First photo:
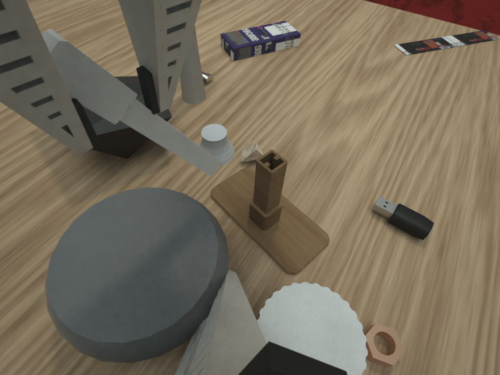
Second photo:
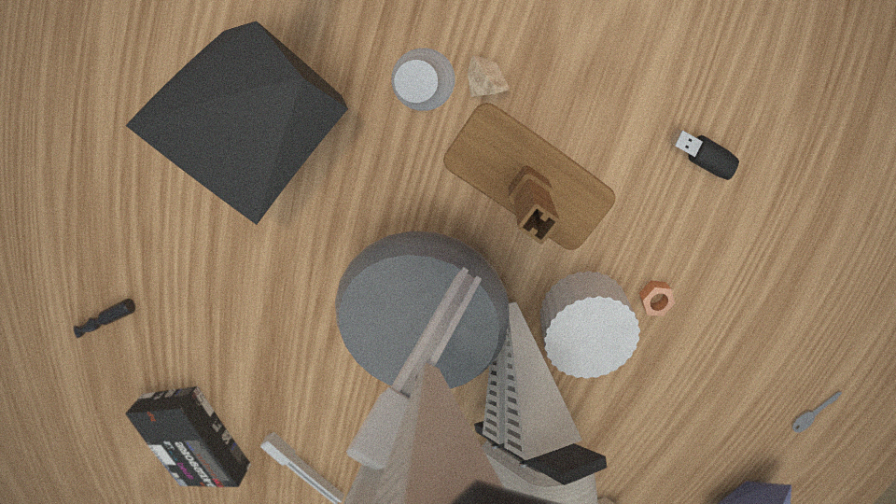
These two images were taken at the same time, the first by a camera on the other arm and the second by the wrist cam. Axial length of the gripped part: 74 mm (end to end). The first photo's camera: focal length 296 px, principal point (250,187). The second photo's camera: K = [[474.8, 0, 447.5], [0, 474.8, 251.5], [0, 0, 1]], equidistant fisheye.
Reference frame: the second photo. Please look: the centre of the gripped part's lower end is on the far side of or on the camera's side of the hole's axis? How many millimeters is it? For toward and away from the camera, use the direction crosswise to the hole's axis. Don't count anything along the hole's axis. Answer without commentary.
15.9 mm to the far side
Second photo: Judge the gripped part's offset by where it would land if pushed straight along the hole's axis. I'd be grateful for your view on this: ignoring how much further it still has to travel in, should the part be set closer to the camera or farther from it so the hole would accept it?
closer
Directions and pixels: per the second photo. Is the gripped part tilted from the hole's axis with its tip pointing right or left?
Right
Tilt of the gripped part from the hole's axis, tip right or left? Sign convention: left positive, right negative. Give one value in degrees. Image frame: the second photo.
-22
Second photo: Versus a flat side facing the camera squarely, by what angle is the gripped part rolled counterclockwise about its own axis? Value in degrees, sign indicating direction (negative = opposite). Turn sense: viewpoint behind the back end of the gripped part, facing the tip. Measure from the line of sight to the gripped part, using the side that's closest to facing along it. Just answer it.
-8
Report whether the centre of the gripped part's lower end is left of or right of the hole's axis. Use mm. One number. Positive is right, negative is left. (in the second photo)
-26.0
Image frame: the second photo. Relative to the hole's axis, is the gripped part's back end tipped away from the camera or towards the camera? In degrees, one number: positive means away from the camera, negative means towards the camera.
23
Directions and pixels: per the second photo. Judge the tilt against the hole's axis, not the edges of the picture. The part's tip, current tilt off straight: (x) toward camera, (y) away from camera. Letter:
x
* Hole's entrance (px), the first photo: (271,160)
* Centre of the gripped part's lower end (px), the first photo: (211,165)
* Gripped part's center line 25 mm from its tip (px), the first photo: (175,141)
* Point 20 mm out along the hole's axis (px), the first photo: (276,130)
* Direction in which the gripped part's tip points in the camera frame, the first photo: [0.41, 0.29, 0.87]
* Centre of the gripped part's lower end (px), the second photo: (468,277)
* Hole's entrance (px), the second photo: (539,224)
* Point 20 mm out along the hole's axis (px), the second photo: (544,245)
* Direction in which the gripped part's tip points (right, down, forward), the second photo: [0.42, -0.68, 0.60]
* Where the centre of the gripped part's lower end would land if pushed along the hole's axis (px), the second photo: (469,267)
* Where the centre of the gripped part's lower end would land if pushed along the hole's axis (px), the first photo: (212,177)
